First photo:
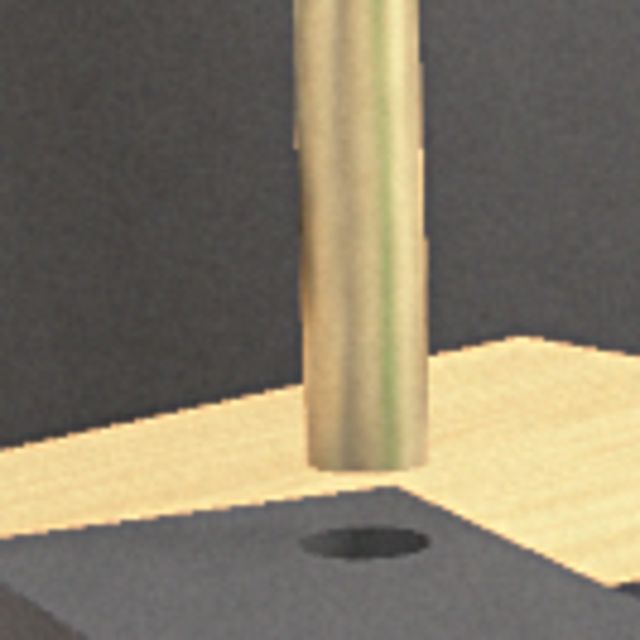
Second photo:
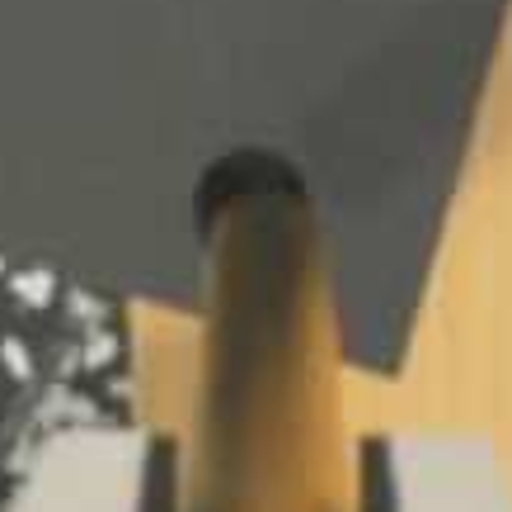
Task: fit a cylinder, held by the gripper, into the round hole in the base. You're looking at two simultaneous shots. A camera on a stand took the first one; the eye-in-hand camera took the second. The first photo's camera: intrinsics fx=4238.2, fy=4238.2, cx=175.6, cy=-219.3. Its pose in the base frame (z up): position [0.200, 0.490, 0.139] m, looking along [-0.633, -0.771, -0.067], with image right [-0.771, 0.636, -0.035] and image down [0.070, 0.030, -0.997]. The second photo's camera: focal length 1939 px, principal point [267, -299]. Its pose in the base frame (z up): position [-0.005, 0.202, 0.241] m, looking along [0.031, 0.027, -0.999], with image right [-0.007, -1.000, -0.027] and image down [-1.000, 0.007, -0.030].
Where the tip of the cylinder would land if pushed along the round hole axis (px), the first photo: [370, 534]
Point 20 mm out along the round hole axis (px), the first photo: [358, 322]
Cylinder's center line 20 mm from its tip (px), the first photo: [362, 241]
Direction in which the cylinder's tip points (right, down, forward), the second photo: [0.00, 0.00, 1.00]
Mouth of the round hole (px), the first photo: [365, 542]
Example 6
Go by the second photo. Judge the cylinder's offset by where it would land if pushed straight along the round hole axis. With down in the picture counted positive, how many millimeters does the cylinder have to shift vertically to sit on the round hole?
-2.3 mm
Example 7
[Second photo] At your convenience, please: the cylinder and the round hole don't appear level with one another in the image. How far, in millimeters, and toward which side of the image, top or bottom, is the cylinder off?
Toward the bottom, 2.3 mm
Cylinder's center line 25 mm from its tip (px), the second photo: [267, 331]
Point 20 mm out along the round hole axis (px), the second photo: [243, 258]
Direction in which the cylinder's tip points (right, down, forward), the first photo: [0.03, 1.00, 0.03]
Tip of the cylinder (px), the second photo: [267, 248]
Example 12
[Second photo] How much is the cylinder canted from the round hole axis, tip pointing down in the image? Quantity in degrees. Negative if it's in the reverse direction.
-2
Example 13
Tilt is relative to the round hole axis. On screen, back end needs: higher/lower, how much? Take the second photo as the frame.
Higher, 2°
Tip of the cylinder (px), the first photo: [368, 462]
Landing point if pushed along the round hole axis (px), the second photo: [269, 231]
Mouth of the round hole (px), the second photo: [251, 208]
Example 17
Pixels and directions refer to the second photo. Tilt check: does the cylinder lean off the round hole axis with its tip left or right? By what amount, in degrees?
Left, 2 degrees
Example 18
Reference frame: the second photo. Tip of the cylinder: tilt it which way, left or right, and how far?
2° to the right
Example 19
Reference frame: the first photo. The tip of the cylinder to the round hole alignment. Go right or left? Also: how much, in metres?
Left, 0.0005 m
